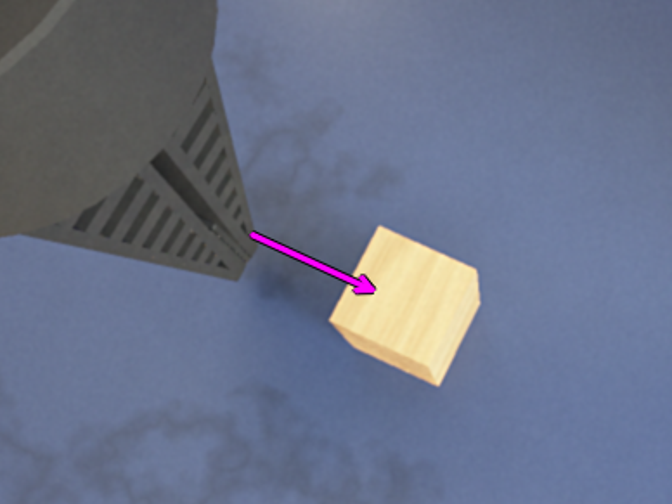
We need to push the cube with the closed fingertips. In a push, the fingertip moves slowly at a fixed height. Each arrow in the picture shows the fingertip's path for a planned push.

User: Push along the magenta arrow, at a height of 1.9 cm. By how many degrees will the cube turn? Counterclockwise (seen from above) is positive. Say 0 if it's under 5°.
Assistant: 0
